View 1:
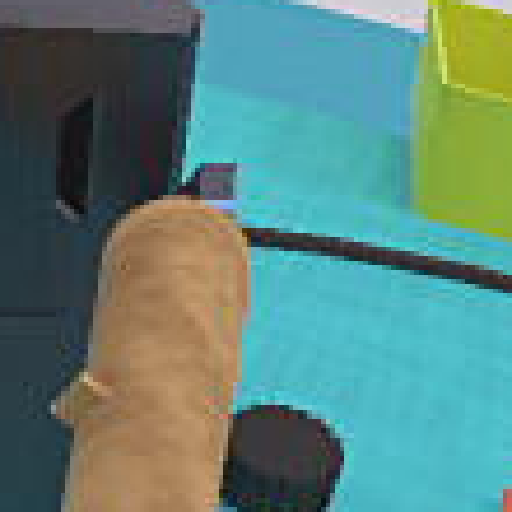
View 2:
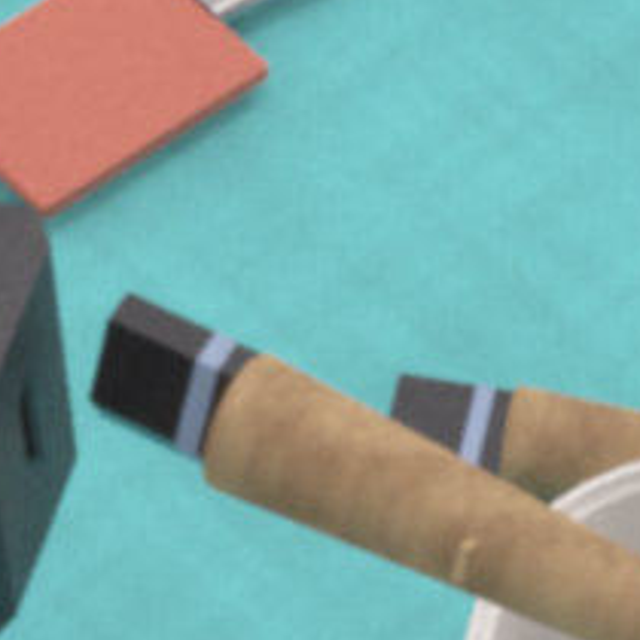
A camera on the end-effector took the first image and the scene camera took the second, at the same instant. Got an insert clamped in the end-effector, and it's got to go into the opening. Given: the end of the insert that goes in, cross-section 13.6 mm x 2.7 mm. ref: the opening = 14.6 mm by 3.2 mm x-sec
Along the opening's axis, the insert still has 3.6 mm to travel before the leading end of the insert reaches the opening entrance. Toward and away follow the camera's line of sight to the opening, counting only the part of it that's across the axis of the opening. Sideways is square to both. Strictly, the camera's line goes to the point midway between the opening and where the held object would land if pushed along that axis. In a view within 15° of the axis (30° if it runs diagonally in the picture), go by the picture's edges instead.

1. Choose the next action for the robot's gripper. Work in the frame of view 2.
Swing the insert's tail end 13 degrees up in the image and 10 degrees away from the camera, pivoting on its tip. Roll it 31 degrees counterclockwise, as seen from its tail end. Move the insert 7.8 mm down in the image and 8.6 mm toward the camera. Then slide it straight in.
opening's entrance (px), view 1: (75, 161)
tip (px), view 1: (185, 199)
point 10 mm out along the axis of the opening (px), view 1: (90, 202)
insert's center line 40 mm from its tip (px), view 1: (153, 420)
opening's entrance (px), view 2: (30, 424)
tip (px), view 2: (104, 356)
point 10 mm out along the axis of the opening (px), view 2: (131, 445)
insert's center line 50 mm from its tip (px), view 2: (550, 569)
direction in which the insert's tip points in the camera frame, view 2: [-0.86, -0.43, 0.27]
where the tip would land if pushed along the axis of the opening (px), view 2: (68, 348)
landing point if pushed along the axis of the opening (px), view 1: (177, 184)
